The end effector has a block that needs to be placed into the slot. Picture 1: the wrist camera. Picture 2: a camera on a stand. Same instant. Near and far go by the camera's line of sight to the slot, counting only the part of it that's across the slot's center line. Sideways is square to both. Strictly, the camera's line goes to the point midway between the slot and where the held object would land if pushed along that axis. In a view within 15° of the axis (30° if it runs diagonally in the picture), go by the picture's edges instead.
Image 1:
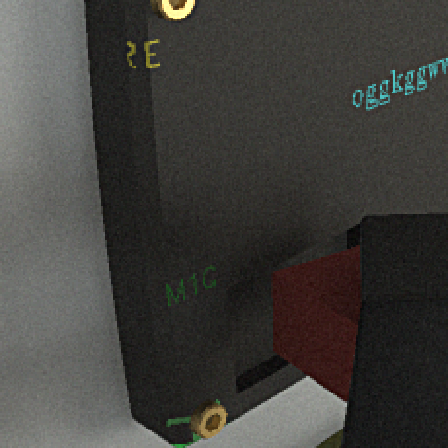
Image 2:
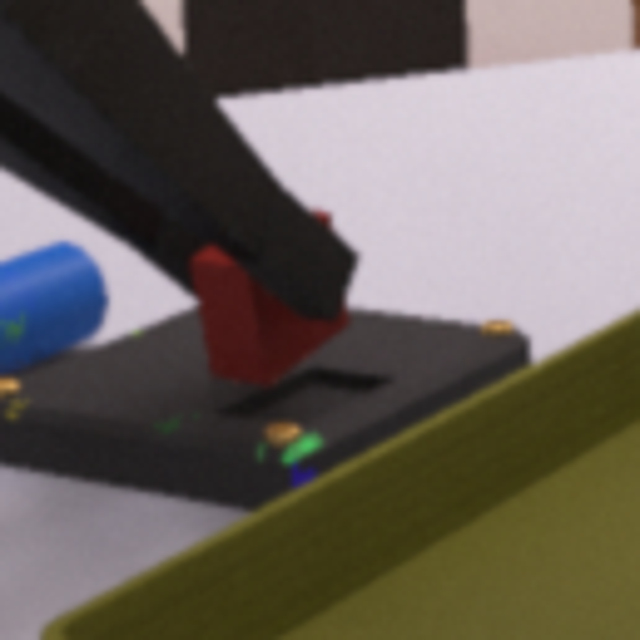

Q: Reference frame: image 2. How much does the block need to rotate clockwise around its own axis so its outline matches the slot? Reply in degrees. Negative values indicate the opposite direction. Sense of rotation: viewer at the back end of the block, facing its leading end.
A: -3
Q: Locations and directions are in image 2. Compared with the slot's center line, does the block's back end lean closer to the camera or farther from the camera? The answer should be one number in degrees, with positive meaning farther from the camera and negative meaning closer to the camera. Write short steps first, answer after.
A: If it were straight, the block would be seen about 74° from end-on
It's seen about 65° from end-on
Its back end leans 74 - 65 = 9° closer to the camera, so its leading end points farther from the camera
Final answer: -9
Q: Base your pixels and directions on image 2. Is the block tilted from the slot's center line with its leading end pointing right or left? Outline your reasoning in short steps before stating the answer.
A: Leading end at [281, 351]
10 mm back along its center line: [272, 299]
If it were straight, that would be at [279, 295]
The difference has a component of 6.6 px left
At about 5.63 px/mm, that's 6.6 / 5.63 = 1.2 mm
Its back end leans asin(1.2 / 10) = 7° that way, so its leading end points right
Final answer: right
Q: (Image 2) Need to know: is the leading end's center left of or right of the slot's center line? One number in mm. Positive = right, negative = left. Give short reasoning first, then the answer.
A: Leading end at [281, 351], slot at [307, 395]
Gap along the axis ≈ 7.1 mm
Pushed straight in, it lands at [283, 391]
Its miss has a component of 22.8 px left
Scale that way ≈ 5.64 px/mm
Offset = 22.8 / 5.64 = 4.0 mm
Final answer: -4.0
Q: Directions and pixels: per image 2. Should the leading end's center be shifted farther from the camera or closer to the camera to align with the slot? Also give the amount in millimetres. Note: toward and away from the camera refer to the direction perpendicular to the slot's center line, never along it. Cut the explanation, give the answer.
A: 3.6 mm closer
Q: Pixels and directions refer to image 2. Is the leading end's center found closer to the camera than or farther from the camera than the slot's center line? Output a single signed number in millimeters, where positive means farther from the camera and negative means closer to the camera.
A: +3.6
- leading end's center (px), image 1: [338, 289]
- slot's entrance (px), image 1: [302, 305]
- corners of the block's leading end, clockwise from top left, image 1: [270, 270], [400, 231], [397, 304], [271, 349]
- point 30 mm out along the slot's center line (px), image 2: [298, 227]
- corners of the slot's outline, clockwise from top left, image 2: [212, 412], [312, 366], [398, 378], [301, 427]
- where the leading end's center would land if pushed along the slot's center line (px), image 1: [303, 275]
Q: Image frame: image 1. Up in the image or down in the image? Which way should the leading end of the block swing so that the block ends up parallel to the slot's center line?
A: down
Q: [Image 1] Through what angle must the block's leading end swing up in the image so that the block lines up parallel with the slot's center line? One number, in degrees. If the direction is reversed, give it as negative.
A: -7
